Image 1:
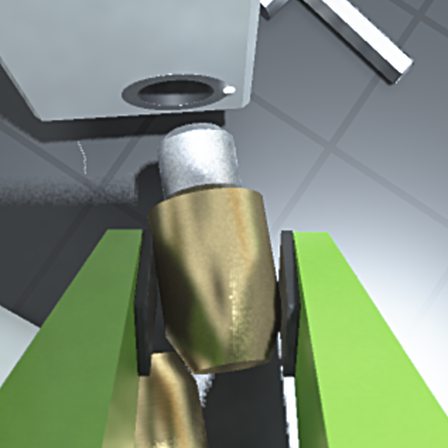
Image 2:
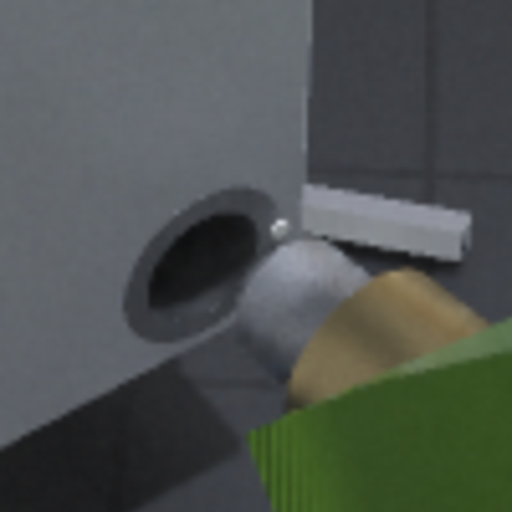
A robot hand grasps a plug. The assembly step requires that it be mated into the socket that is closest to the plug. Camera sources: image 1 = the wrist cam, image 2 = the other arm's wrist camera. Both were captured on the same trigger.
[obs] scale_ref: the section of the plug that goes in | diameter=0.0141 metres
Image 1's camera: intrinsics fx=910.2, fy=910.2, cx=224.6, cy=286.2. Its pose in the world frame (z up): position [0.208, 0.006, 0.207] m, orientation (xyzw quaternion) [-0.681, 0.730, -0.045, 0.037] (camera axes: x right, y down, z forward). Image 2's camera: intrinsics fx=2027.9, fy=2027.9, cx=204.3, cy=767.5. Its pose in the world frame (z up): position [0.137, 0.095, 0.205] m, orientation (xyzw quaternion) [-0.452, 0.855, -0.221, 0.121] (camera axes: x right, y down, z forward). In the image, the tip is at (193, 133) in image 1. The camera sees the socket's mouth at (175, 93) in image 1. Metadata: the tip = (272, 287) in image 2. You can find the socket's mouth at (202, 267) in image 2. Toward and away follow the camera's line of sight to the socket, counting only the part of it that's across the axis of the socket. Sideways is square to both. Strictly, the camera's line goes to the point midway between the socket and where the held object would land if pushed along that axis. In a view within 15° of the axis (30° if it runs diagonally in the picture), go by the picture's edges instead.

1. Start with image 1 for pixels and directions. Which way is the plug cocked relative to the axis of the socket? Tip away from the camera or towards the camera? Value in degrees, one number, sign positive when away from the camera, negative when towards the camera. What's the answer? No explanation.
4

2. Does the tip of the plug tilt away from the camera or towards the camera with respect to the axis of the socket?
Away

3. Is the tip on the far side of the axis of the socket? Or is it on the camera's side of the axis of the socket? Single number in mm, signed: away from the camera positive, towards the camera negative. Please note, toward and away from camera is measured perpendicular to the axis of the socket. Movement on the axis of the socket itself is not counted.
-3
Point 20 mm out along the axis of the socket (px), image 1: (182, 198)
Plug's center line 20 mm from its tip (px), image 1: (210, 239)
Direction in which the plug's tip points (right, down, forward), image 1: [-0.16, -0.97, 0.19]
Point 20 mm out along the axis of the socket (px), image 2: (312, 387)
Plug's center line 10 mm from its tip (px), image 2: (336, 339)
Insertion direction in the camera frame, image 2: [-0.56, -0.72, 0.41]
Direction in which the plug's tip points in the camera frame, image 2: [-0.63, -0.63, 0.45]
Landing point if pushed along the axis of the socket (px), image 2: (224, 235)
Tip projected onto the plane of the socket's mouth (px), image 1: (190, 86)

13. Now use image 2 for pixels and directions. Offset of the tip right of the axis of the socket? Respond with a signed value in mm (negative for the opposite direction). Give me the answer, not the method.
4

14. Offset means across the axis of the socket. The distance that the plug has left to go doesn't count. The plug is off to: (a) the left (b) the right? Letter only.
b
